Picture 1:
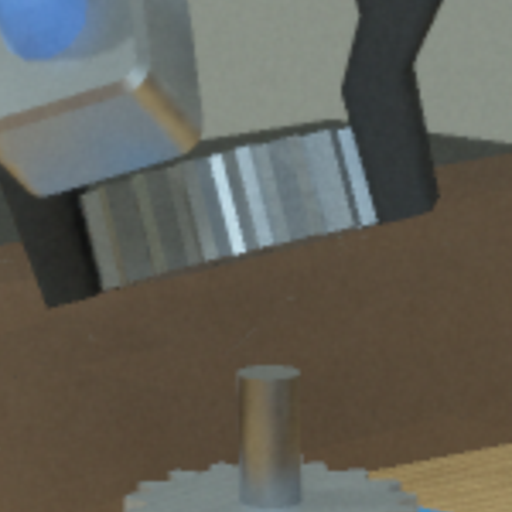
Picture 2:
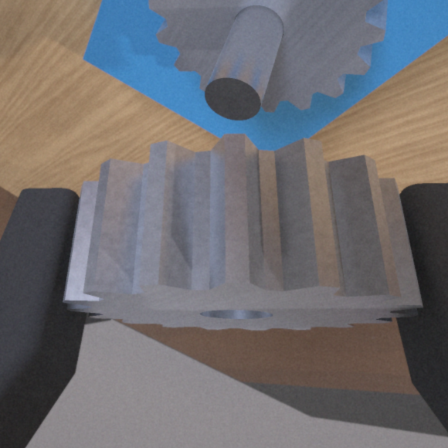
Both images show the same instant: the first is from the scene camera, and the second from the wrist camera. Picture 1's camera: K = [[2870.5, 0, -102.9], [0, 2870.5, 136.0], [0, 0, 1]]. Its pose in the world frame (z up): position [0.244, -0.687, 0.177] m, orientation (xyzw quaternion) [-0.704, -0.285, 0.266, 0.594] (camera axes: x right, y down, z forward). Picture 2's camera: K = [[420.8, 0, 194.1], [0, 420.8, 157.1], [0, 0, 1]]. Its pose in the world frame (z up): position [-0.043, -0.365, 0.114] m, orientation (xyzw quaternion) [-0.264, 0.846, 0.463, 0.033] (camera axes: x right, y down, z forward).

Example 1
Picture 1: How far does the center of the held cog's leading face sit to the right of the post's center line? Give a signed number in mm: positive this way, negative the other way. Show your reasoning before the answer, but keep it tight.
Leading end at (242, 257), post at (268, 372)
Gap along the axis ≈ 18.8 mm
Pushed straight on, it lands at (244, 363)
Its miss has a component of 24.0 px to the left
Scale that way ≈ 5.84 px/mm
Offset = 24.0 / 5.84 = 4.1 mm
So: -4.1

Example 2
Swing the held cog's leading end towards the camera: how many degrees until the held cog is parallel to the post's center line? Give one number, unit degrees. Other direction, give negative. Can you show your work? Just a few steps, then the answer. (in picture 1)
If it were straight, the held cog would be seen about 79° from end-on
It's seen about 92° from end-on
Its tail end leans 92 - 79 = 13° further from the camera, so its leading end points nearer to the camera
So: -13

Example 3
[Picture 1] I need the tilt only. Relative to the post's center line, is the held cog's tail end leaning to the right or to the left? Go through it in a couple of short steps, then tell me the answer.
Leading end at (242, 257)
10 mm back along its center line: (228, 201)
If it were straight, that would be at (241, 200)
The difference has a component of 13.3 px to the left
At about 5.82 px/mm, that's 13.3 / 5.82 = 2.3 mm
Its tail end leans asin(2.3 / 10) = 13° that way, so its leading end points to the right
So: Left

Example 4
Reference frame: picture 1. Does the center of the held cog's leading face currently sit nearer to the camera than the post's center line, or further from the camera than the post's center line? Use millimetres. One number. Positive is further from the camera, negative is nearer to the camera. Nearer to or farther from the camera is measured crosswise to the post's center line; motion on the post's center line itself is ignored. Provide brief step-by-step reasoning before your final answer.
Picture 1: leading end at (242, 257), post at (268, 372)
Picture 2: leading end at (234, 209), post at (232, 100)
Let g be the gap along the axis, d the offset away from picture 1's camera, and s the offset to the right in picture 1
s ≈ -4.1 mm
In picture 1 it looks 19.9 mm out along the axis: 0.97 g + 0.24 d = 19.9
In picture 2 it looks 16.9 mm out along the axis: 0.72 g + 0.64 d + 0.27 s = 16.9
Solving: g = 18.8 mm, d = 7.0 mm
So: 7.0
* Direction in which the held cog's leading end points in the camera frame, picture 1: [0.23, 0.97, -0.10]
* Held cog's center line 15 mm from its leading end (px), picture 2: (235, 302)
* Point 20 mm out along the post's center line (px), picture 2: (200, 187)
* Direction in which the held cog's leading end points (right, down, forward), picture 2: [0.03, -0.89, 0.45]
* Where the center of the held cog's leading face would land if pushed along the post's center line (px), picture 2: (258, 128)
